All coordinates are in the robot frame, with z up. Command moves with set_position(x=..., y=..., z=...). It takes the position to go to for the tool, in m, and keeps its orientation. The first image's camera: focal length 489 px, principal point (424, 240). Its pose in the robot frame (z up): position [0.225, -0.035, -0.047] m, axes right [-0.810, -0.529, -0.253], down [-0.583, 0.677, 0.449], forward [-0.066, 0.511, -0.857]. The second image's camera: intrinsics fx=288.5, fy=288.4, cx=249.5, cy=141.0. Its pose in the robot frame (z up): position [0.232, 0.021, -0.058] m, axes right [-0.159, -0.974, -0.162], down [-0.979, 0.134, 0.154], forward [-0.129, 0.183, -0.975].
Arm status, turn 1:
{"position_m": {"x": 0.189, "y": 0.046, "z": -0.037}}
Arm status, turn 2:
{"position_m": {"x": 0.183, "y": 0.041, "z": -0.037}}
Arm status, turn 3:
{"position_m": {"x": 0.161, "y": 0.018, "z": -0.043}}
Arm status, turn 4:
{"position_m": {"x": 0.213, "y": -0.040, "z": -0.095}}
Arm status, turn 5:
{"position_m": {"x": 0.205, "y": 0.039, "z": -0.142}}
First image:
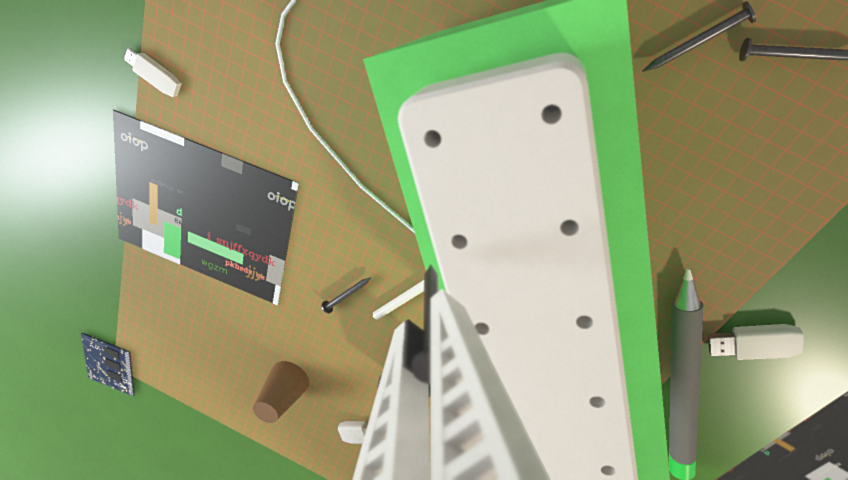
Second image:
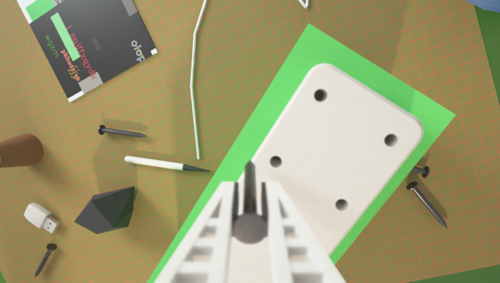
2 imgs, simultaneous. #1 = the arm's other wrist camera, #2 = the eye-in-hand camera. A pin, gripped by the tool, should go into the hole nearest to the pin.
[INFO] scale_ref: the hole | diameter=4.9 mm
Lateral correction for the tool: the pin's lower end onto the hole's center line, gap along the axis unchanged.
set_position(x=0.202, y=0.030, z=-0.142)
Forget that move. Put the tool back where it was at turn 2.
set_position(x=0.183, y=0.041, z=-0.037)
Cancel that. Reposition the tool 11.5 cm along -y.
set_position(x=0.205, y=-0.076, z=-0.142)
